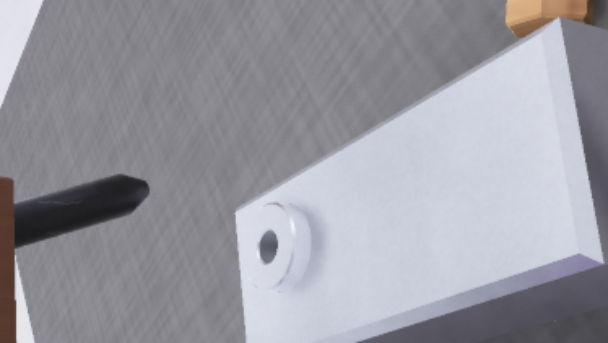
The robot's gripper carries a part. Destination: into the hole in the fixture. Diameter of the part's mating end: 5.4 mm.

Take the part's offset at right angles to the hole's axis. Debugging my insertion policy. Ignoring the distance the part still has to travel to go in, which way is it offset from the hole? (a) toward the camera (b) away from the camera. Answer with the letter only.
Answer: a
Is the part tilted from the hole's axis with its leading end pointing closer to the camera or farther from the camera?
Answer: farther
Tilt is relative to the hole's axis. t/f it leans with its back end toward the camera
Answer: true
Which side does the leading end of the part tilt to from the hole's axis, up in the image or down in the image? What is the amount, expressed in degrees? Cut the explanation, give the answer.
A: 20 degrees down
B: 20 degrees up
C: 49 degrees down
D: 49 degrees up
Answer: B
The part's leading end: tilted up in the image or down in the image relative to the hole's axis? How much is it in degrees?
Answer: 20 degrees up
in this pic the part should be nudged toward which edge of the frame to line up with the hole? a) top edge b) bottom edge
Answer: b
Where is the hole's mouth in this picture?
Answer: (266, 246)
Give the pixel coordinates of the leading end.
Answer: (144, 188)
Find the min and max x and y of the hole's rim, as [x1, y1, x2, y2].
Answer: [257, 230, 276, 262]
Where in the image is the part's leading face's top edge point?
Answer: (142, 179)
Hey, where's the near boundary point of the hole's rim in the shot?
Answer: (276, 247)
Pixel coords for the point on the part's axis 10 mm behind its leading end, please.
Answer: (79, 207)
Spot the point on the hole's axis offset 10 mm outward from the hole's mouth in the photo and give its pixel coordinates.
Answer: (219, 241)
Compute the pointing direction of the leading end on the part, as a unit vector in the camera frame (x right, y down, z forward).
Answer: [0.84, -0.29, 0.46]
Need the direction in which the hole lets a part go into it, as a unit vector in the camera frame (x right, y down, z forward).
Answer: [0.90, 0.06, 0.44]
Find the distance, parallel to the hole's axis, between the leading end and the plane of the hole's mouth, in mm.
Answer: 41.0 mm
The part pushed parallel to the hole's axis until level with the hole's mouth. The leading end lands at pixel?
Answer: (386, 219)
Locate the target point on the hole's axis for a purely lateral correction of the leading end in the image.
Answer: (53, 224)
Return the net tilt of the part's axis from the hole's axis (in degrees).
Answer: 21
